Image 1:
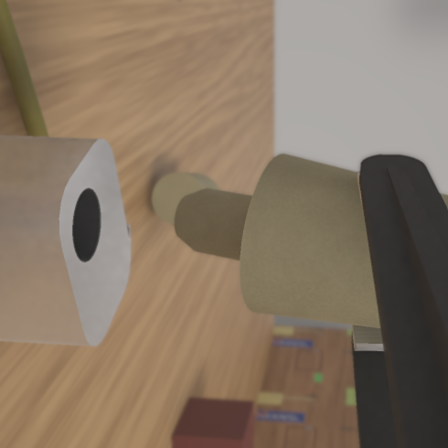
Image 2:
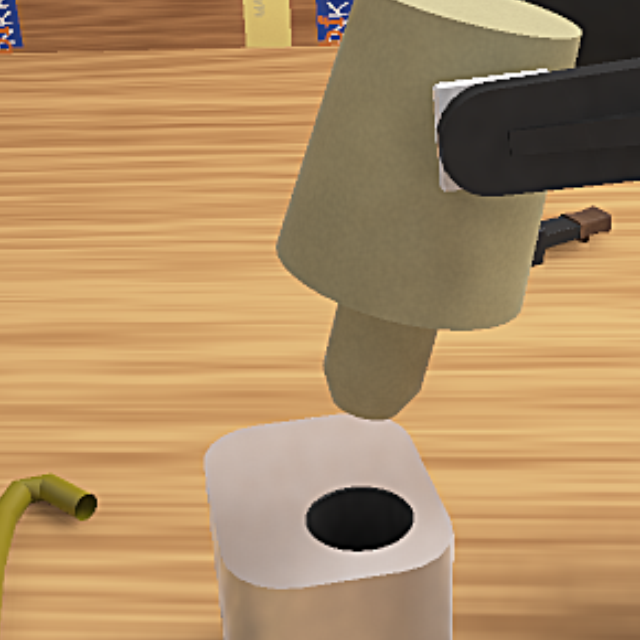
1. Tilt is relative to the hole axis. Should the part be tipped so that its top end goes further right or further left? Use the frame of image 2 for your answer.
left
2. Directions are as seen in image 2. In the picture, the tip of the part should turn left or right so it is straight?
right
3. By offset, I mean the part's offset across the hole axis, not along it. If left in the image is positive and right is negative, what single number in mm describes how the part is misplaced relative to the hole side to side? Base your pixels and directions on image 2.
-1.5 mm
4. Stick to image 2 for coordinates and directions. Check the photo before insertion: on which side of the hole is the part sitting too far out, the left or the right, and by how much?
The right, 1.5 mm
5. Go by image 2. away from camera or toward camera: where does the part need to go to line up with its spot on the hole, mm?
away from camera, 4.1 mm
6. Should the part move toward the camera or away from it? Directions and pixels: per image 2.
away
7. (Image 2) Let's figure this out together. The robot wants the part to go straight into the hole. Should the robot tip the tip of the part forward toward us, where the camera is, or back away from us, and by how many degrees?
Back away from us, 2 degrees.
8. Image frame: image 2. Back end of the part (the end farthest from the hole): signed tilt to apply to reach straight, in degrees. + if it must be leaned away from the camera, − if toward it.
-2°
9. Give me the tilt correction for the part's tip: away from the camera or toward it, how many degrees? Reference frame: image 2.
Away from the camera, 2°
